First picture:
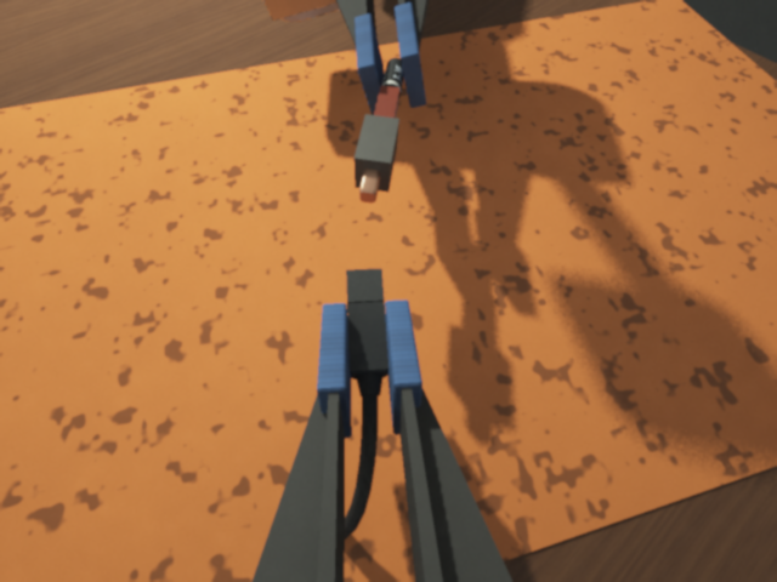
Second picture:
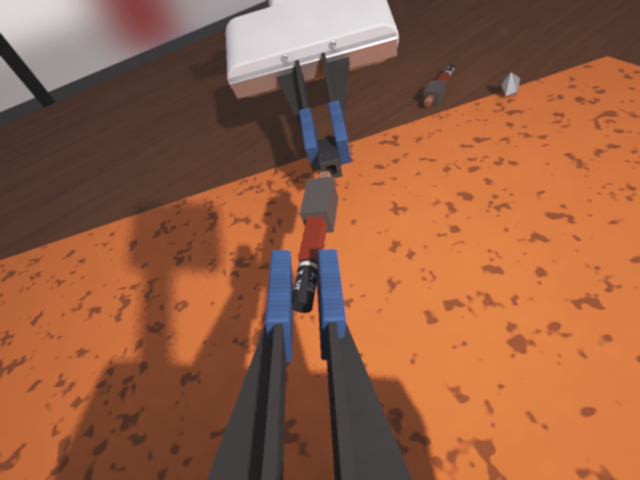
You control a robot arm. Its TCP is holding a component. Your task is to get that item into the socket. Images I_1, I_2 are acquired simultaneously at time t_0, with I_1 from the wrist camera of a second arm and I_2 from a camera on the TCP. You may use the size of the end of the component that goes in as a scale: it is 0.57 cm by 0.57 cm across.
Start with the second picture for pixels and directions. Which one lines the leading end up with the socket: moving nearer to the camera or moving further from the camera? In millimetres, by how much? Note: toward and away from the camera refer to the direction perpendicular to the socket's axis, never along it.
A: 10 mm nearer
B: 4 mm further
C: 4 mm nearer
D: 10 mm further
D
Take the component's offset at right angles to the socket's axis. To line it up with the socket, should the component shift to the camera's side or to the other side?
the other side
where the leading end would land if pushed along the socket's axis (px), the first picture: (371, 261)
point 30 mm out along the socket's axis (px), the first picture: (360, 200)
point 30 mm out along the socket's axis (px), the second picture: (335, 198)
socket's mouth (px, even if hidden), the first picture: (364, 275)
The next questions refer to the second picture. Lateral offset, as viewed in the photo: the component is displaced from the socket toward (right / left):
Left
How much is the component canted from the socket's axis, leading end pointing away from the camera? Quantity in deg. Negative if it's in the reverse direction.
-9
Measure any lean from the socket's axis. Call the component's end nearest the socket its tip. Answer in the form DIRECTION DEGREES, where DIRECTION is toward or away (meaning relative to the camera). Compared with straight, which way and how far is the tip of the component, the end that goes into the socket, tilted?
toward 9
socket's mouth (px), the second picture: (331, 170)
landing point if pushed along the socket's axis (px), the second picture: (323, 154)
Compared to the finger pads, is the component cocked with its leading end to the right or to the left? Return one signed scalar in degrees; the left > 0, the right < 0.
-10
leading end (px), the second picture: (325, 175)
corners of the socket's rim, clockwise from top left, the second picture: (325, 166), (335, 164), (337, 173), (327, 176)
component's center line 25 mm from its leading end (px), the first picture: (378, 146)
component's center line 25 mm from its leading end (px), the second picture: (319, 210)
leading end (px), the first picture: (367, 197)
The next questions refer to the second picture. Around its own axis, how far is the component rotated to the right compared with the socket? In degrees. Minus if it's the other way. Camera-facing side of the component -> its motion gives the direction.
0
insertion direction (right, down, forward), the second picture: [-0.04, -0.65, 0.76]
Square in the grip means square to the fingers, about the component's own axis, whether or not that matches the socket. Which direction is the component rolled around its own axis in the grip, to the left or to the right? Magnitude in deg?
16° left
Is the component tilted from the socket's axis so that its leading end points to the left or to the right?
right
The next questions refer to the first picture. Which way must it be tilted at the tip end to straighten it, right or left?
right
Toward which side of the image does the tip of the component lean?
Left
